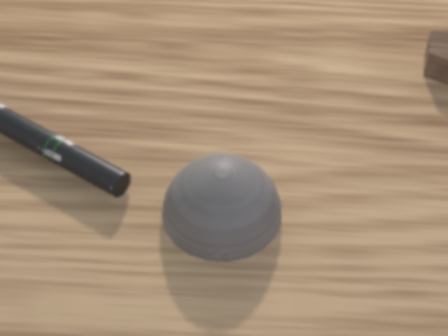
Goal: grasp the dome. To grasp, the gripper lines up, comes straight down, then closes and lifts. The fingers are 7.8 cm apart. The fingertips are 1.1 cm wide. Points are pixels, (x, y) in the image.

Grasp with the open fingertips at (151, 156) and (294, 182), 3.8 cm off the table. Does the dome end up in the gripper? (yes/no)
no
